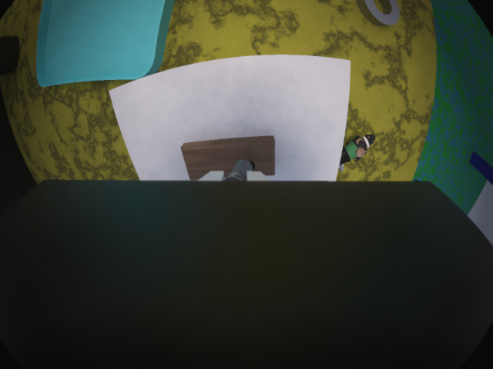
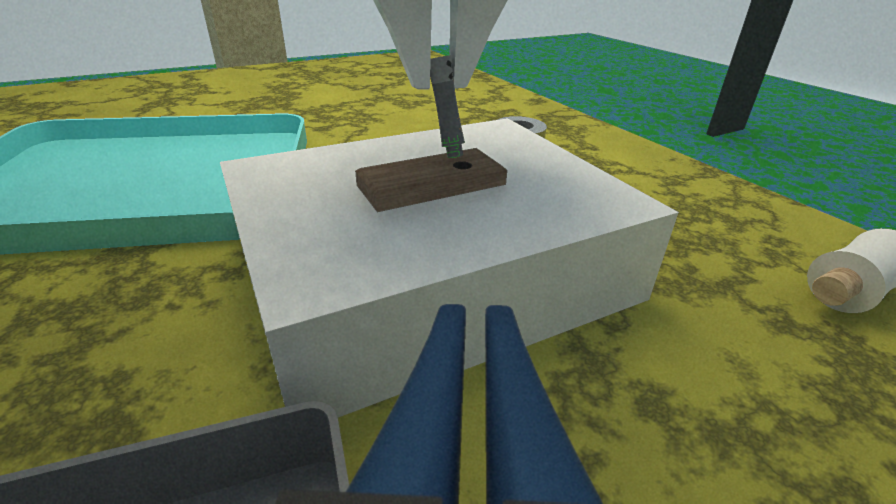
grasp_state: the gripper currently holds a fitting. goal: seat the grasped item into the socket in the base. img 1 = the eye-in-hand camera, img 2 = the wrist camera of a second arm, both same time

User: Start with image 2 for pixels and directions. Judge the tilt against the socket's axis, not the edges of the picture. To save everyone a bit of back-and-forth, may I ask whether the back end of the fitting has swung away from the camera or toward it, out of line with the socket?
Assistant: Away
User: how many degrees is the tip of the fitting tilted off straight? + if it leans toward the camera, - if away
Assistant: +13.7°
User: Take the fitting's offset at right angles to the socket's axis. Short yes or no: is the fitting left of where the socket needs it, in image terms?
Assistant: Yes
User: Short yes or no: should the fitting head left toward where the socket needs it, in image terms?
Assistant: No
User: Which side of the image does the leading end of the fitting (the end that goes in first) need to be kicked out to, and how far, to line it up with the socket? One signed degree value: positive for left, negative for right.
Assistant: 11.9°
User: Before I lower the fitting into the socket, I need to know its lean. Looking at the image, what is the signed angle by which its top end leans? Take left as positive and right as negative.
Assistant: 11.9°
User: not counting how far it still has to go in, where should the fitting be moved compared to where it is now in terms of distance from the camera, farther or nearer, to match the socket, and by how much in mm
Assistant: nearer, 2 mm
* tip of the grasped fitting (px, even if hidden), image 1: (244, 165)
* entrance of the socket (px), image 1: (248, 166)
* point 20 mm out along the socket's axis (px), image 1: (248, 183)
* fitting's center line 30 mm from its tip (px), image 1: (237, 179)
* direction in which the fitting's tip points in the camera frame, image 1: [0.14, -0.31, 0.94]
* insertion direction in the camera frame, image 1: [0.05, -0.58, 0.81]
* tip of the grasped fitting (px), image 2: (455, 156)
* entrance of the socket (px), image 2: (462, 165)
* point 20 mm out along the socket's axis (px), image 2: (464, 123)
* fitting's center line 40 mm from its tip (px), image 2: (439, 65)
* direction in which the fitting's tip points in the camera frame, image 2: [0.18, 0.93, 0.34]
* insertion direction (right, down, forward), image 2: [-0.02, 0.83, 0.56]
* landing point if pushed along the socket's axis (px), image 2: (455, 163)
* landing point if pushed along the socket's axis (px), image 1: (244, 162)
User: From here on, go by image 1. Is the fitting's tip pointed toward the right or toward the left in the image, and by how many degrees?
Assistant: Toward the right, 5.9°
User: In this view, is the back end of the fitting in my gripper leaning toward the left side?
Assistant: Yes
